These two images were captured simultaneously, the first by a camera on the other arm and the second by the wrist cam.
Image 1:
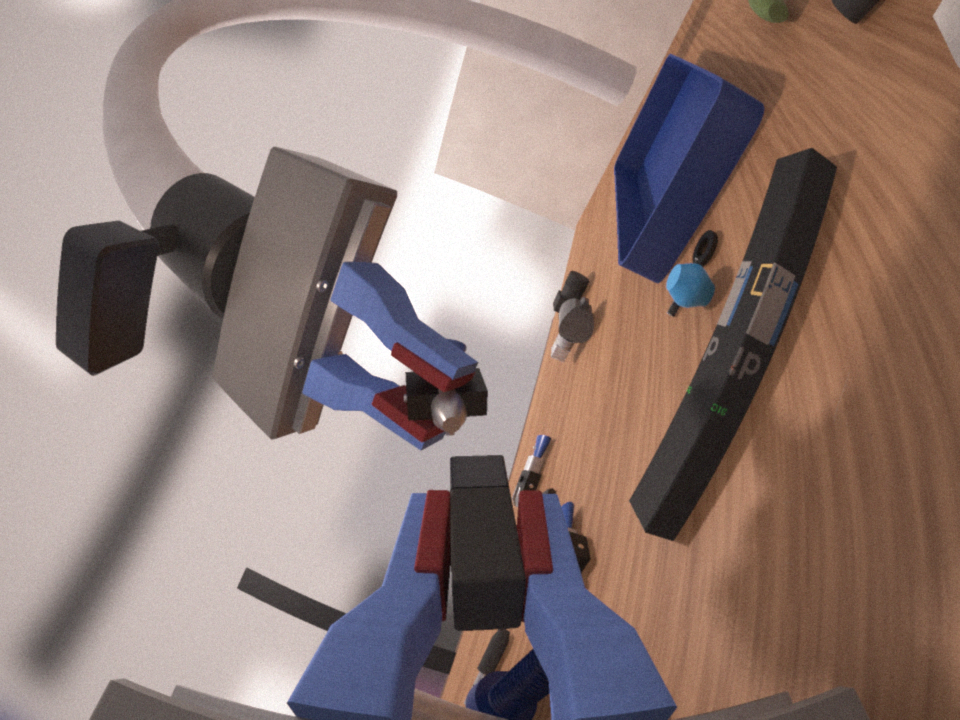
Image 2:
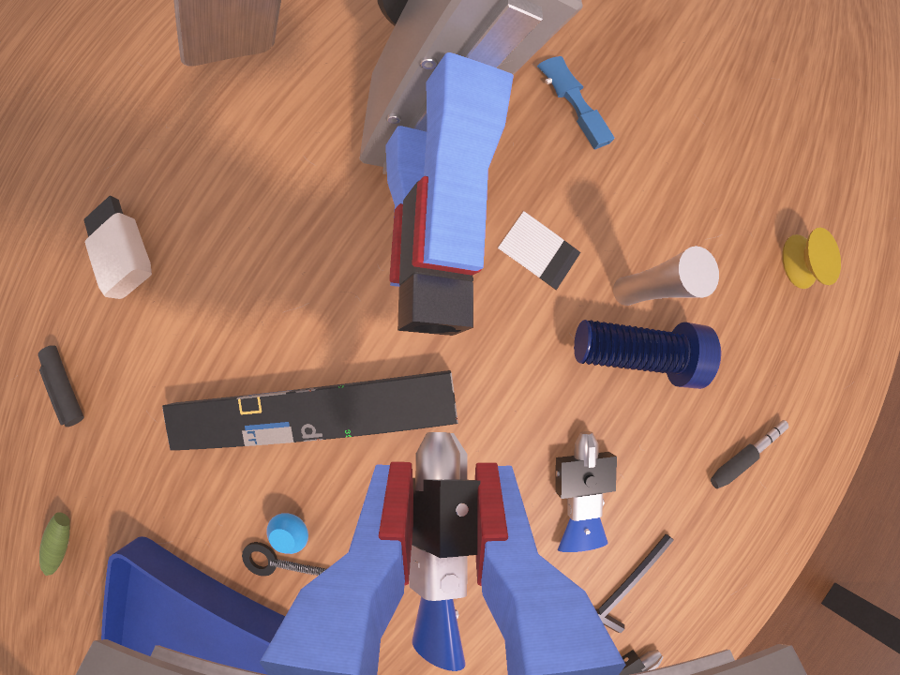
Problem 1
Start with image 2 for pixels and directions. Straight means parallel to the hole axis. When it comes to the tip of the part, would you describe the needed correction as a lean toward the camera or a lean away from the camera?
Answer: Toward

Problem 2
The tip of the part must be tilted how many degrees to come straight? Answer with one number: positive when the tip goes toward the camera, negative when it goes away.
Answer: +7°

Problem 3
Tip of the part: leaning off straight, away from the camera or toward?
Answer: Away

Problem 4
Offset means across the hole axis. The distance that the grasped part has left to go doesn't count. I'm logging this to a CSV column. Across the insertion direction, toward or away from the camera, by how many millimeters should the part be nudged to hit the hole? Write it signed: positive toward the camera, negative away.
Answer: -6.6

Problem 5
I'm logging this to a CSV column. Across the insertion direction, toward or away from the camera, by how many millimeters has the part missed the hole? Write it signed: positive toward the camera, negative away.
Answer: 6.6

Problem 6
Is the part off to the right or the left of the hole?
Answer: It's off to the right.

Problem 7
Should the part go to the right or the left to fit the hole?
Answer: It should go to the left.

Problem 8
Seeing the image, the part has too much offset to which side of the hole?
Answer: The right
